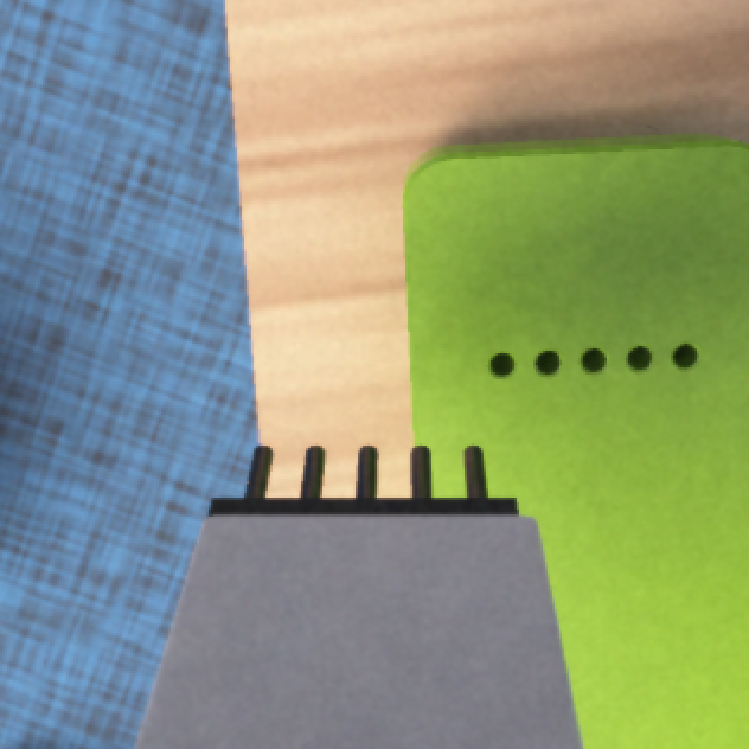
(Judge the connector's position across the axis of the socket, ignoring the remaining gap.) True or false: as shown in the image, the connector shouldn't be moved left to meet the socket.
True
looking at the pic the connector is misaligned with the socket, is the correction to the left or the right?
to the right
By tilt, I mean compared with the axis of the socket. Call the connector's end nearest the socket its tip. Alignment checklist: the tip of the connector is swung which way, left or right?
right
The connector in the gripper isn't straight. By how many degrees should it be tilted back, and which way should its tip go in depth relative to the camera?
13°, tip away from the camera
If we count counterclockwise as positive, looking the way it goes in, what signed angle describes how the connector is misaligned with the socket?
-3°
